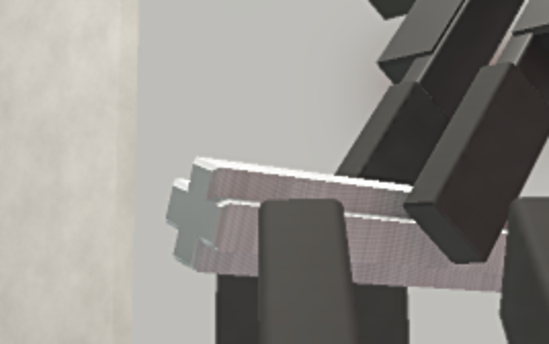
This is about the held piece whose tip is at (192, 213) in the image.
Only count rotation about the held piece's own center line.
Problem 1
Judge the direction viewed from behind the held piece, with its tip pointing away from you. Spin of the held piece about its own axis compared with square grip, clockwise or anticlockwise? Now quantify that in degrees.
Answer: Anticlockwise, 17°

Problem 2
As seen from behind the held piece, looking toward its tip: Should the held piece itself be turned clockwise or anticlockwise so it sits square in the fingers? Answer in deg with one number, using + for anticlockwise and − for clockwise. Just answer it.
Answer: -17
